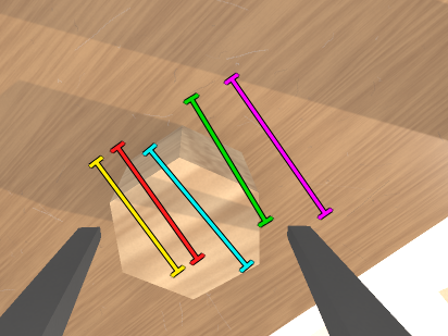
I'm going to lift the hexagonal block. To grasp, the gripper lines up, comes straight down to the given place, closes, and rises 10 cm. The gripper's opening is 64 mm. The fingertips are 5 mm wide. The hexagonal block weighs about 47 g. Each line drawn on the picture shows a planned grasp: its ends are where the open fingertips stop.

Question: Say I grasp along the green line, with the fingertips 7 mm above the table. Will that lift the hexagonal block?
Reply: No.
